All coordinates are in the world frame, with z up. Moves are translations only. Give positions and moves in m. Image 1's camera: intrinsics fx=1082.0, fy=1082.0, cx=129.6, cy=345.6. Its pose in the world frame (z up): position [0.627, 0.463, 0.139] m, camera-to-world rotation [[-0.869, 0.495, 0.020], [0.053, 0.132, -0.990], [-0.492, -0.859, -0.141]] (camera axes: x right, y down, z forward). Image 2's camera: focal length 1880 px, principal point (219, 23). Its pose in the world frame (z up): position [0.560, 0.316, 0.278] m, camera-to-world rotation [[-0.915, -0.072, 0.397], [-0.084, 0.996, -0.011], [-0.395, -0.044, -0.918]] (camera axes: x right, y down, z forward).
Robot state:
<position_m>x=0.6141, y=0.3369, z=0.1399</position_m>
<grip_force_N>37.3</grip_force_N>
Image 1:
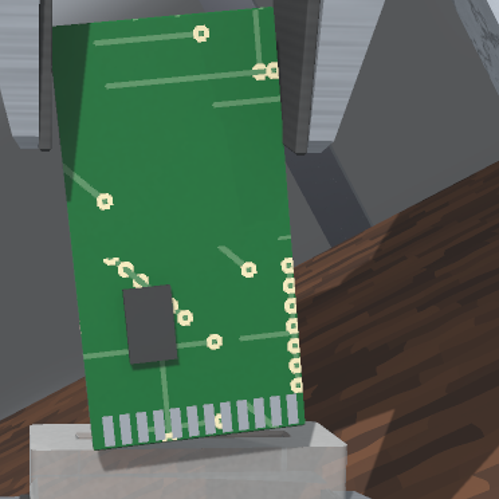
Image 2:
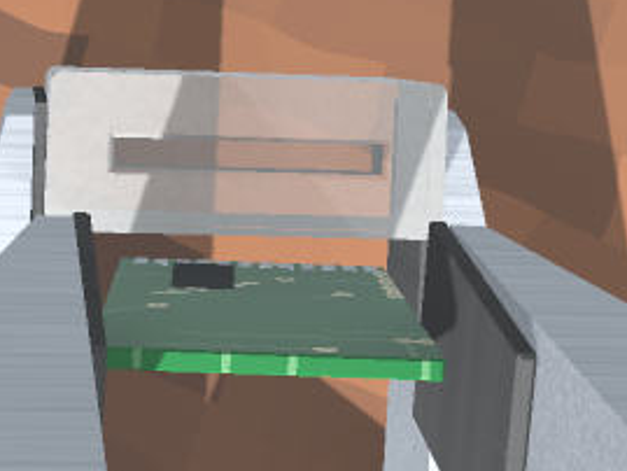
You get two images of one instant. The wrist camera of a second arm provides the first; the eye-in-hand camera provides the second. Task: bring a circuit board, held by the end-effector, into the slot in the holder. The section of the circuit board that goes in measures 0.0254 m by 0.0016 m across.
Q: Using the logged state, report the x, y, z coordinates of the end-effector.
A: x=0.6141, y=0.3369, z=0.1399

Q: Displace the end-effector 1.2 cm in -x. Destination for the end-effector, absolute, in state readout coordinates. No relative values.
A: x=0.6021, y=0.3369, z=0.1399
